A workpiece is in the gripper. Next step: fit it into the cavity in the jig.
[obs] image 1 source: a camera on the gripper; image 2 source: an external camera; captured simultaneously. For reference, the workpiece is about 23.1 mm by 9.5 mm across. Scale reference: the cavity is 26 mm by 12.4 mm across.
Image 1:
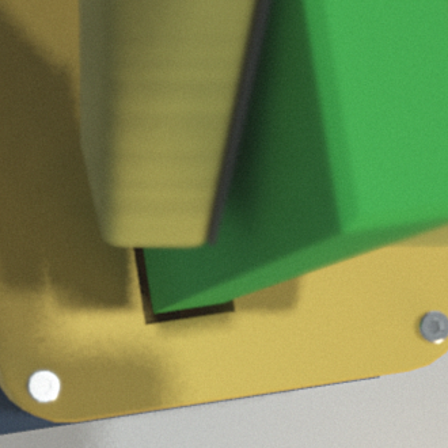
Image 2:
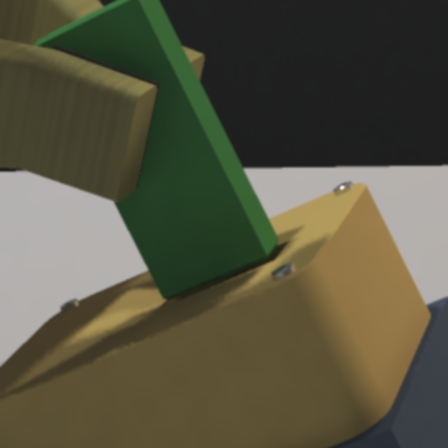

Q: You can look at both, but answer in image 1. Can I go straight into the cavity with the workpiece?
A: Yes. It's lined up and straight, so slide it straight in.
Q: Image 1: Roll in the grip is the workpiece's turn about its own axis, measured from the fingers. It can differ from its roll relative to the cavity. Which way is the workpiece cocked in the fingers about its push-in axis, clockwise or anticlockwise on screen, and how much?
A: anticlockwise, 9°
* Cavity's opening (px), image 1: (175, 223)
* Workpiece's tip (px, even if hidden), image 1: (173, 224)
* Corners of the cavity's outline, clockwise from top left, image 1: (115, 136), (205, 123), (235, 311), (145, 325)
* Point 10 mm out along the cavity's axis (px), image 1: (195, 206)
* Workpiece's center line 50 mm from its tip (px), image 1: (349, 76)
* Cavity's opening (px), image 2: (224, 274)
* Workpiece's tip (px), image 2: (223, 273)
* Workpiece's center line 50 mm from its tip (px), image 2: (105, 40)
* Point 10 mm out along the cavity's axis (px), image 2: (200, 228)
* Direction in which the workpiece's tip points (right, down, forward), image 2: [0.45, 0.89, 0.10]
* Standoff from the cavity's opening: 0.4 mm
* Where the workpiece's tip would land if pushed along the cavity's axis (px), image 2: (224, 275)
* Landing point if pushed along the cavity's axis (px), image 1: (172, 224)
